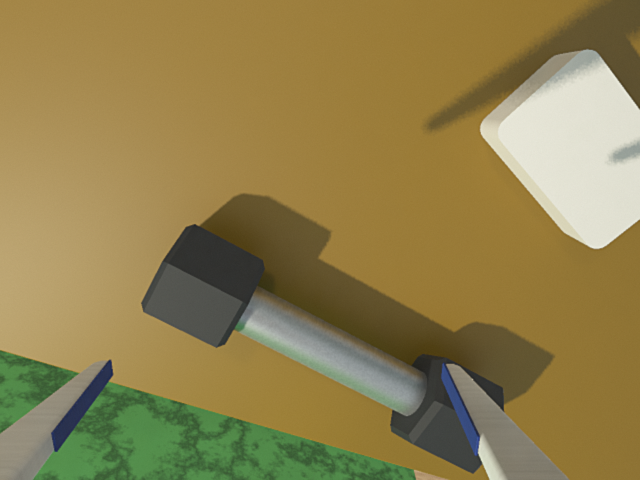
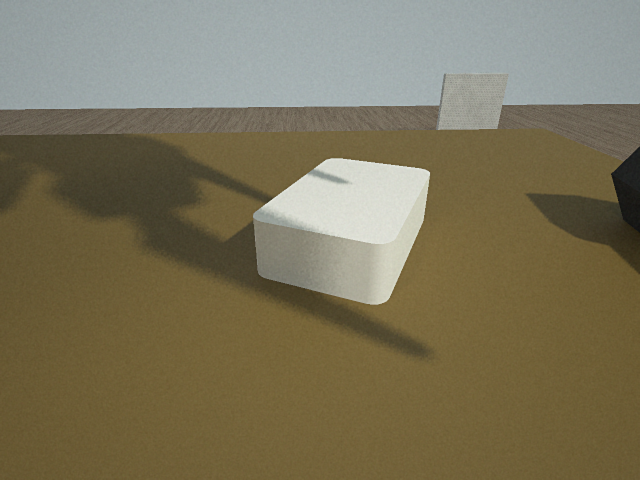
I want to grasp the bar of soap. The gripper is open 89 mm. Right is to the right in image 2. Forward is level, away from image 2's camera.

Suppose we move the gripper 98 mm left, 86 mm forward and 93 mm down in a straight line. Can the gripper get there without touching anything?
Yes.
